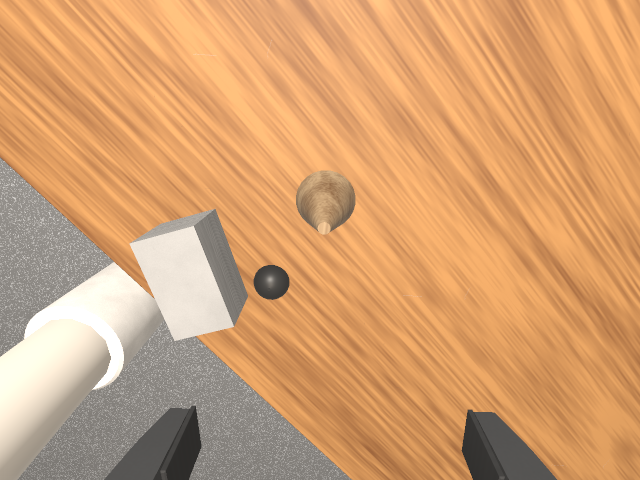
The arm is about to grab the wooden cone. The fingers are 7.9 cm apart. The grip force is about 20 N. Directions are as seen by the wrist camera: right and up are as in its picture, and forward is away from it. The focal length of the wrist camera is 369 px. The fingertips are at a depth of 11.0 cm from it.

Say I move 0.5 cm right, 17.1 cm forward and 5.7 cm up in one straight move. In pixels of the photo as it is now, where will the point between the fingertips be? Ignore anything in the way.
(330, 238)

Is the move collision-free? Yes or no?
Yes

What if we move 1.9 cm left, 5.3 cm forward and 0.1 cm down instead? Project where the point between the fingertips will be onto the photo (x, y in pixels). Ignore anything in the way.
(283, 369)

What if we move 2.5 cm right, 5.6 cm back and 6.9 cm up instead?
(512, 151)

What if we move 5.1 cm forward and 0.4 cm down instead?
(327, 379)

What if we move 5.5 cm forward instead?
(326, 365)
